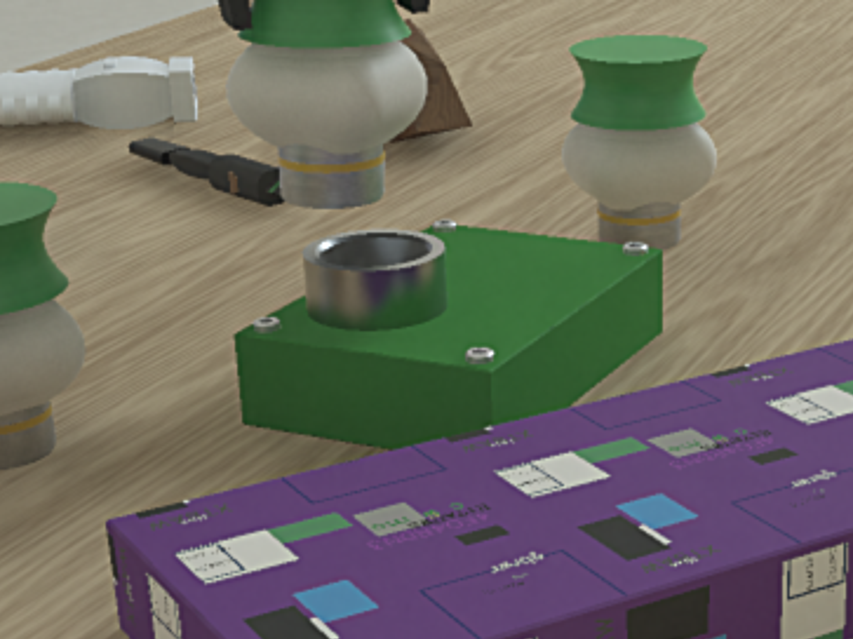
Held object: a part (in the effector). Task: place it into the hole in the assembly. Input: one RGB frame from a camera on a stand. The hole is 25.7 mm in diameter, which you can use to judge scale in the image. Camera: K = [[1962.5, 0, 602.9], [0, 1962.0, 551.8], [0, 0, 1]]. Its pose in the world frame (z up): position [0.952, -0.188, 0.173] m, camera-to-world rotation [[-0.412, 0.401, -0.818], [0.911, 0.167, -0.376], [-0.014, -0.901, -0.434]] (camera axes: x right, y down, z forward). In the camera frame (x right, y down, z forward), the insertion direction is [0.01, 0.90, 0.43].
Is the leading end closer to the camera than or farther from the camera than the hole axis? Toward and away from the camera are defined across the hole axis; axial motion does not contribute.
Farther
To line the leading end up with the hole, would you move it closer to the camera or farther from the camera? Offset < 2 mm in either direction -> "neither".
Closer
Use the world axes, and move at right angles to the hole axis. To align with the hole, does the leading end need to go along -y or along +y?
+y
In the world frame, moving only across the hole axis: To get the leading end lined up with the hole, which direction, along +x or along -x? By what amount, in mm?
+x, 9 mm
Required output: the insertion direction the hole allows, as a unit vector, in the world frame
[0.00, 0.00, -1.00]
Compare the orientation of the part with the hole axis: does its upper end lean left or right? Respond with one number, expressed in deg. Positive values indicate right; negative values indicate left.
1
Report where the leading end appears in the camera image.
[333, 196]
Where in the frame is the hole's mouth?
[373, 249]
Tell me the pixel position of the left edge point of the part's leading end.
[283, 198]
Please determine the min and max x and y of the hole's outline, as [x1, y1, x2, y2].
[319, 233, 428, 266]
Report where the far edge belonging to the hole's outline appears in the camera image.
[372, 234]
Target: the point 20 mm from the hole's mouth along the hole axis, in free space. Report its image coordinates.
[368, 165]
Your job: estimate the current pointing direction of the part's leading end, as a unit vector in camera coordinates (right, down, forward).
[-0.01, 0.91, 0.41]
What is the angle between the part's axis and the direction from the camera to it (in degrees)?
76°
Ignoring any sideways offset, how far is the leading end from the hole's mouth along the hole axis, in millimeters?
9 mm
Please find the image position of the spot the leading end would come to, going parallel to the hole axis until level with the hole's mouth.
[335, 231]
